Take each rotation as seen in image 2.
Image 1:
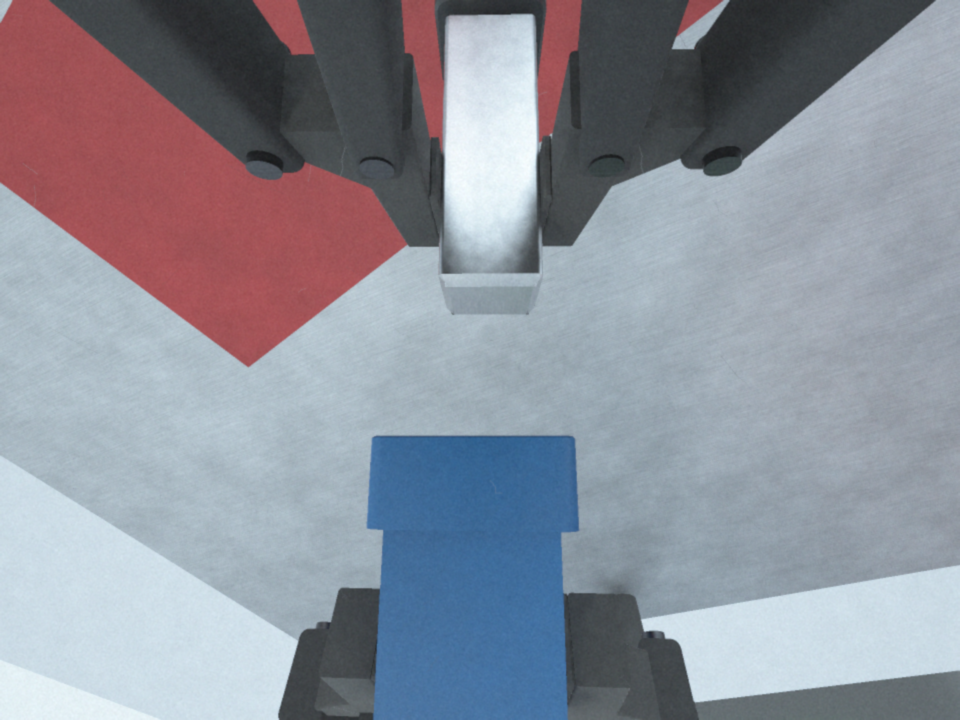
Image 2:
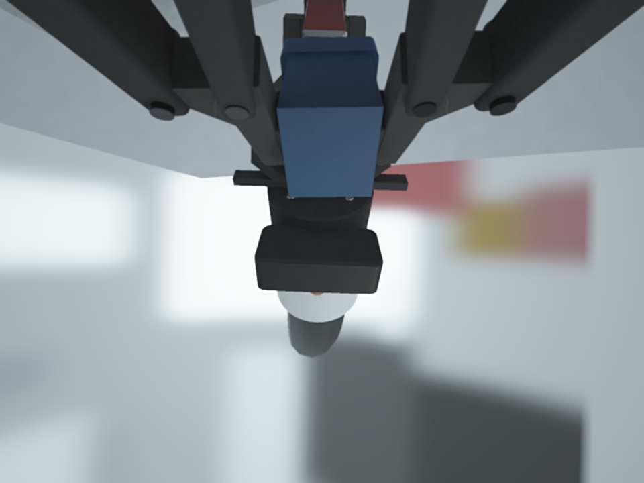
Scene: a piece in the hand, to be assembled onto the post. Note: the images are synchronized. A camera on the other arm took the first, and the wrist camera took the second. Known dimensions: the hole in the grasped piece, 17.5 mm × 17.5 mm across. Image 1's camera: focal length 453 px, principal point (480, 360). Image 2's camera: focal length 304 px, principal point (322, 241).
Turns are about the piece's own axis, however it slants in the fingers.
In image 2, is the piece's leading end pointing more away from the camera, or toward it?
Away
